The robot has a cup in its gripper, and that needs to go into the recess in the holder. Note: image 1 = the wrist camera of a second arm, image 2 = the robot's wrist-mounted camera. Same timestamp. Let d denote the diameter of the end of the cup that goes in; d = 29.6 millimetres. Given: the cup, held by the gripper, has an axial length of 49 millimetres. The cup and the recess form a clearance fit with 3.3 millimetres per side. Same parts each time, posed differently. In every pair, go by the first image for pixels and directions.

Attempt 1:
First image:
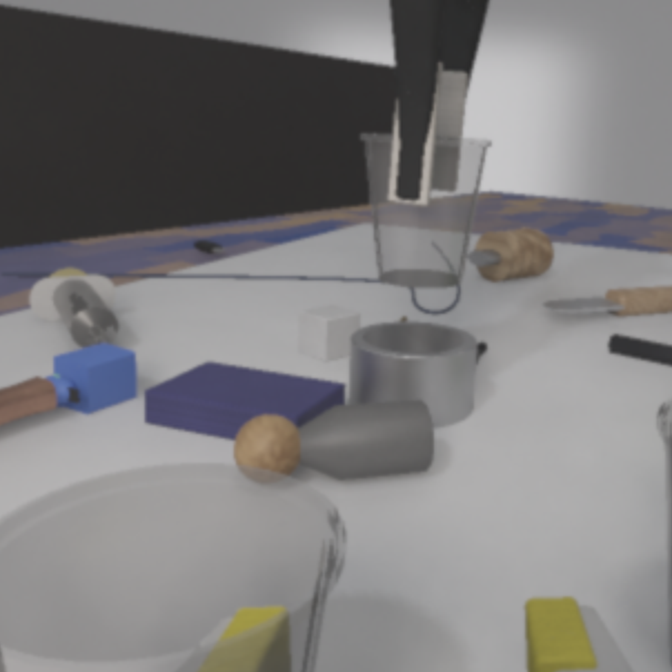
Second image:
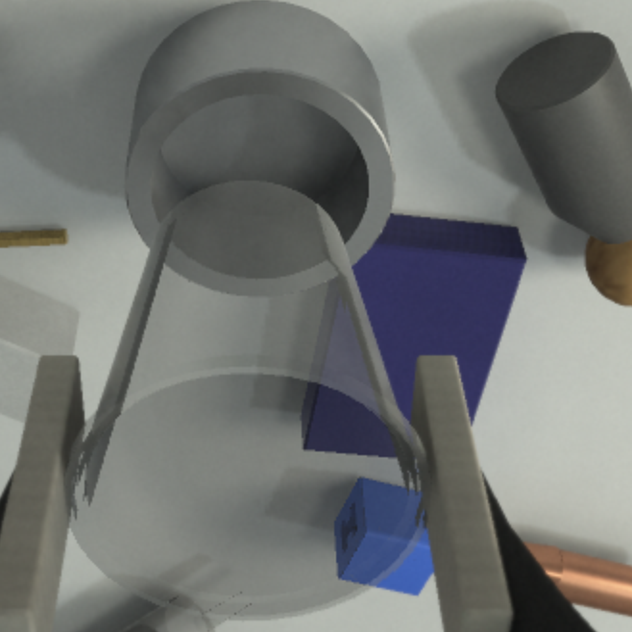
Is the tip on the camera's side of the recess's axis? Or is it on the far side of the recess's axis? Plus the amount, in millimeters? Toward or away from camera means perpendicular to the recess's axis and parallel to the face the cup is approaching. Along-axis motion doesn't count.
Far side, 1.8 mm
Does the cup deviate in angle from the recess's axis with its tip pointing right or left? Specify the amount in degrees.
0.0°
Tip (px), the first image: (420, 279)
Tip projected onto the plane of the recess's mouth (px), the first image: (417, 336)
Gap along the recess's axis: 20.9 mm

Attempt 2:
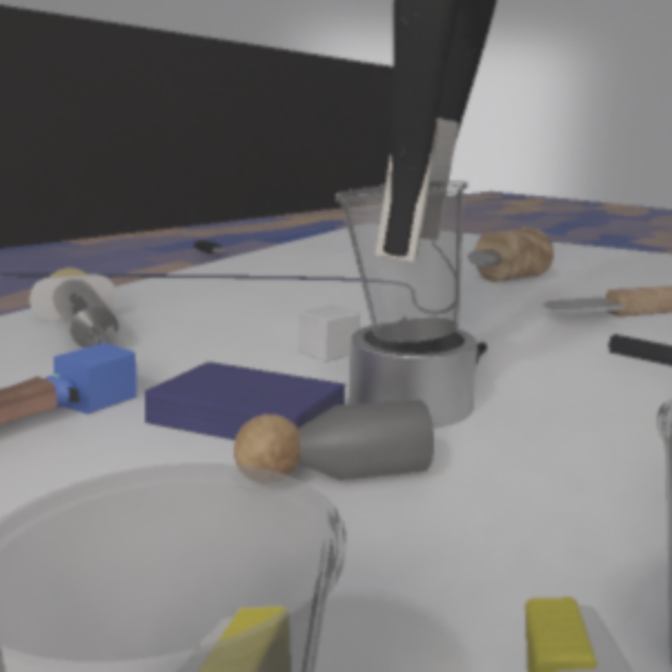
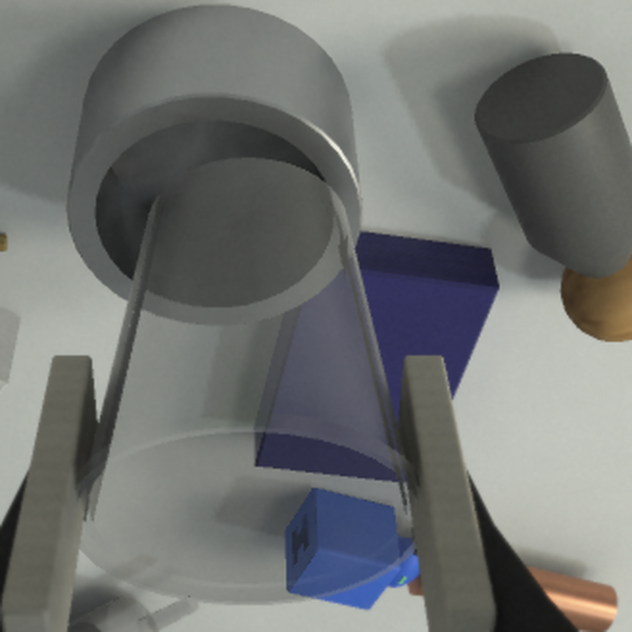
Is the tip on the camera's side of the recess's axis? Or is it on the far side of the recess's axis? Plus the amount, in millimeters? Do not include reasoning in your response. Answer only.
Camera's side, 5.2 mm
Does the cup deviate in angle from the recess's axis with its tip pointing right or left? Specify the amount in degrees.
Right, 8.4°
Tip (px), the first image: (417, 330)
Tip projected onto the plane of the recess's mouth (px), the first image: (416, 342)
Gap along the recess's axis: 4.3 mm

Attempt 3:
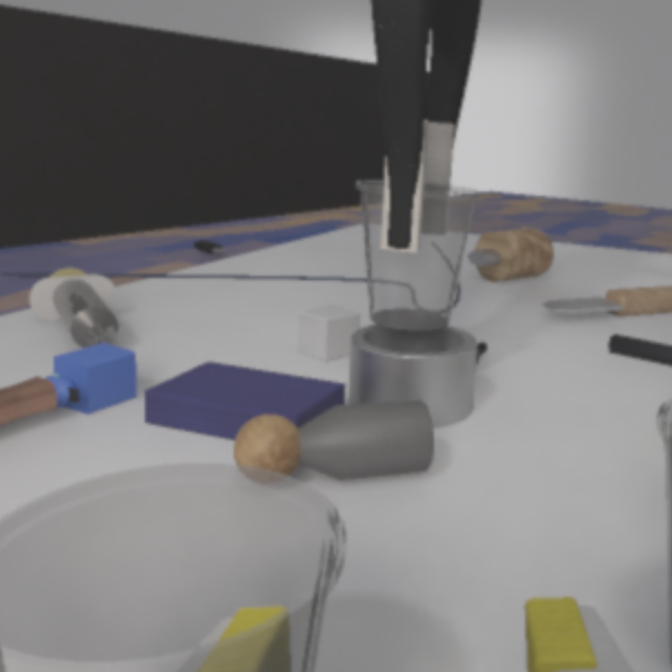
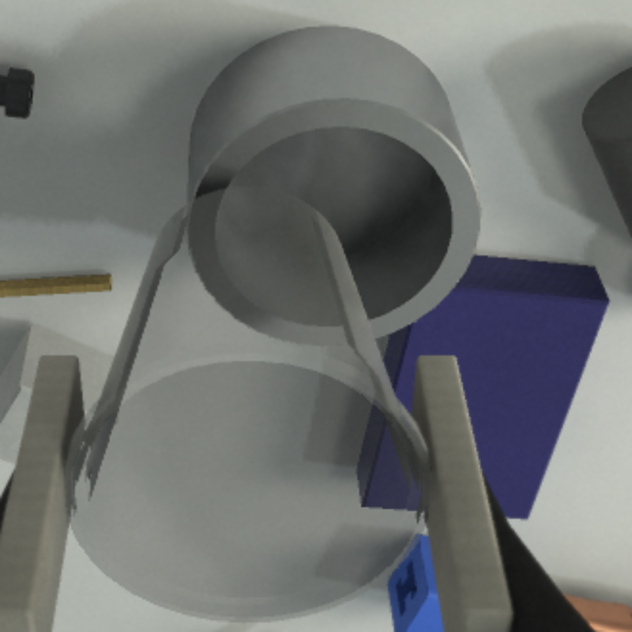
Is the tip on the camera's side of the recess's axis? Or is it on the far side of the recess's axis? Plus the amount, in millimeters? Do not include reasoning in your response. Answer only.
Far side, 13.9 mm
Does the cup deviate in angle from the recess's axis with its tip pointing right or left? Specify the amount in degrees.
Left, 1.3°
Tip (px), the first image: (409, 319)
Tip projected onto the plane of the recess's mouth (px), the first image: (409, 327)
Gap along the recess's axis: 2.9 mm

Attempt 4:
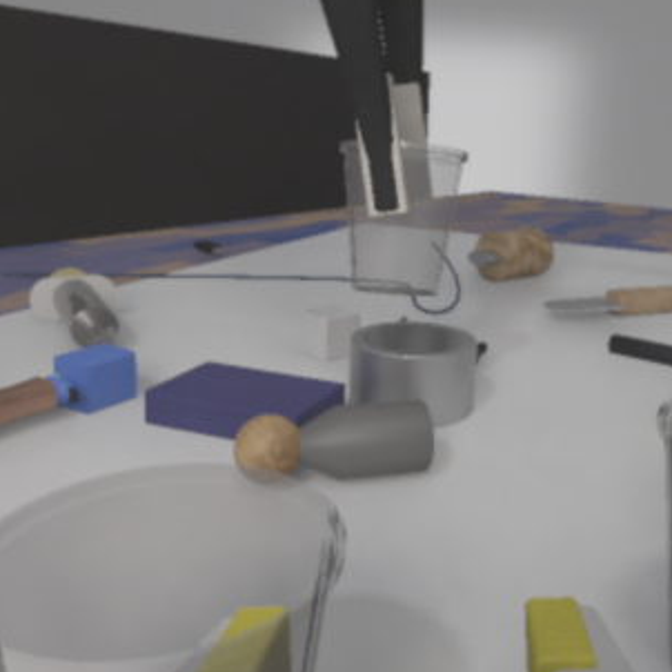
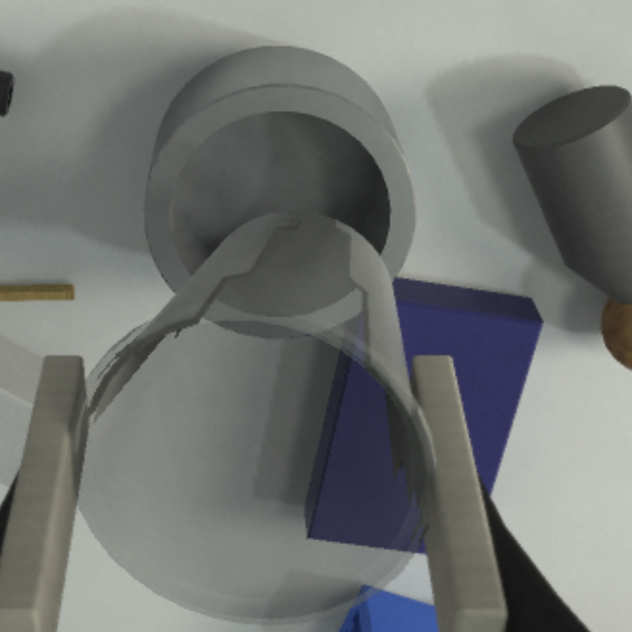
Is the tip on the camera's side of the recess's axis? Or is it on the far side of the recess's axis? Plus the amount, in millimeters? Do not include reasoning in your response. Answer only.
Camera's side, 0.9 mm
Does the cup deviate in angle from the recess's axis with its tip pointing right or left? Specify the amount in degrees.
Left, 1.6°
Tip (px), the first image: (395, 292)
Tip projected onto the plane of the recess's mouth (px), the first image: (393, 337)
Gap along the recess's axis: 16.6 mm

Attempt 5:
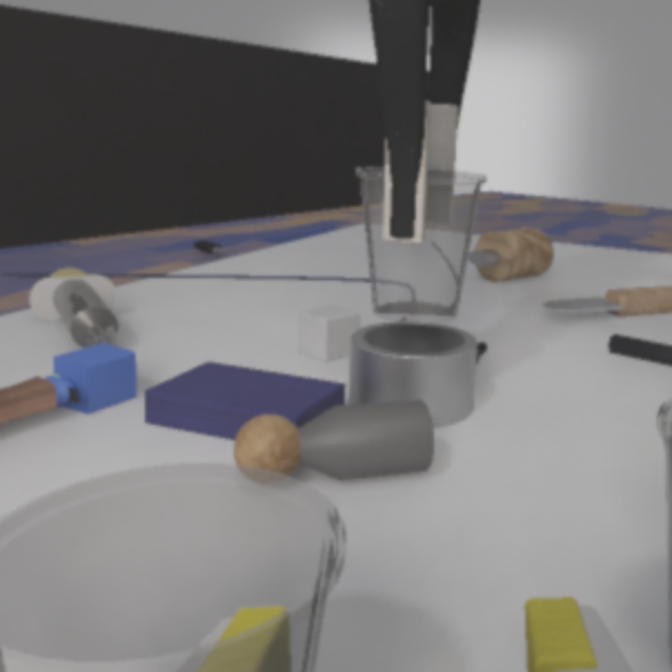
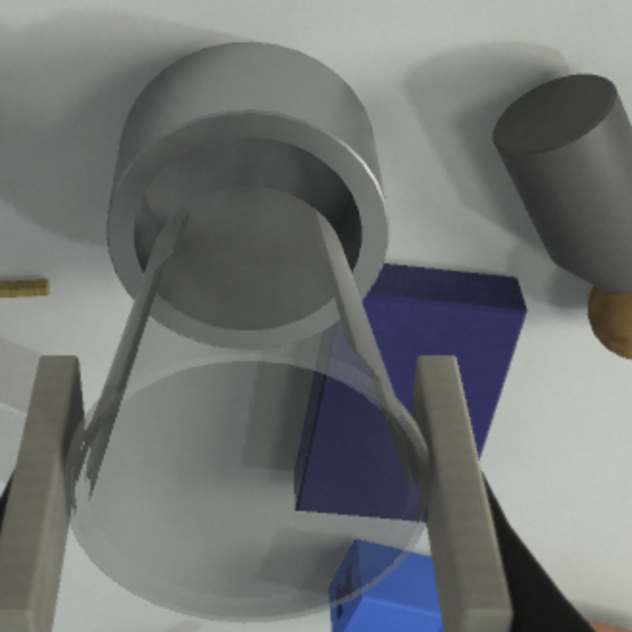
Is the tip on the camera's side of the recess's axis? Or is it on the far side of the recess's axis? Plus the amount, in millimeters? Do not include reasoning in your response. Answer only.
0.0 mm
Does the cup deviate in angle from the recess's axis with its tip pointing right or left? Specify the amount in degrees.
0.0°
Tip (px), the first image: (415, 313)
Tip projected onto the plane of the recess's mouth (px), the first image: (414, 337)
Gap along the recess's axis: 9.0 mm
